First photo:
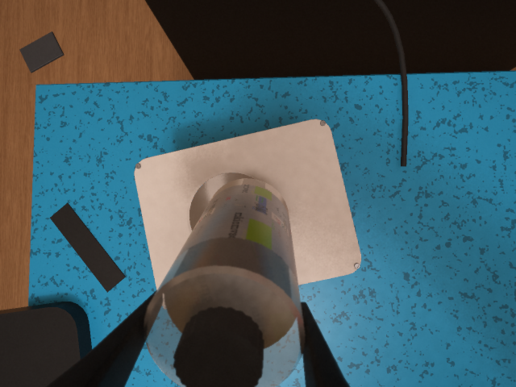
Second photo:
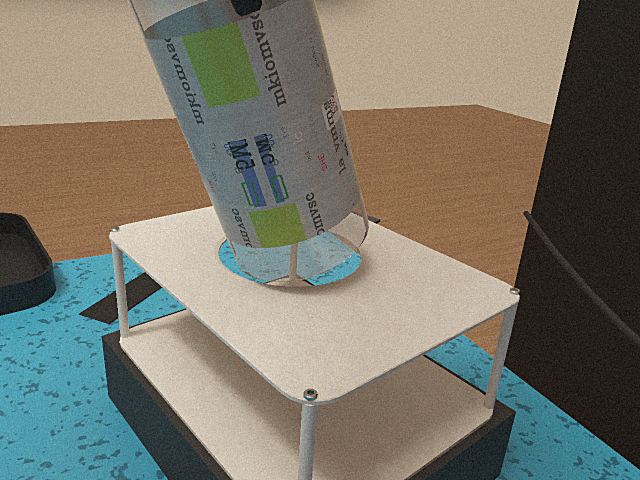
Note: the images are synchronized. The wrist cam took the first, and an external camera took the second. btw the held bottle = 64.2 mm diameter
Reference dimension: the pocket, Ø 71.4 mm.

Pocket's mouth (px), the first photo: (231, 215)
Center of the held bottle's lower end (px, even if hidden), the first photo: (248, 217)
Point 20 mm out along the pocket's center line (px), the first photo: (227, 215)
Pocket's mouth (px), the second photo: (290, 250)
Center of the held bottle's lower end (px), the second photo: (302, 240)
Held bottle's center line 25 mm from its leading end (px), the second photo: (287, 195)
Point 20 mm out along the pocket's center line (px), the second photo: (292, 213)
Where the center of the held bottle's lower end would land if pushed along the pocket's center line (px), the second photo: (301, 263)
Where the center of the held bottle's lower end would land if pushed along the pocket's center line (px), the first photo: (249, 216)
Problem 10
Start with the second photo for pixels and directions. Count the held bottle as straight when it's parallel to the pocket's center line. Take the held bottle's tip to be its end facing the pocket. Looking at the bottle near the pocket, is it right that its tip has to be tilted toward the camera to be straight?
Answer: Yes
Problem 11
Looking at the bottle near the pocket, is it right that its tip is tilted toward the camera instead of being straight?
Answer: No
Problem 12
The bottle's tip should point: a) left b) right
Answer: a
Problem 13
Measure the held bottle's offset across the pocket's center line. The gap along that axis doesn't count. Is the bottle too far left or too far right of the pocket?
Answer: right
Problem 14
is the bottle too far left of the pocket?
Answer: no
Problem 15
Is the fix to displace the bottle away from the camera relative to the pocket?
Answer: Yes
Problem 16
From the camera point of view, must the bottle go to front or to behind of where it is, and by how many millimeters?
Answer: To behind, 14 mm
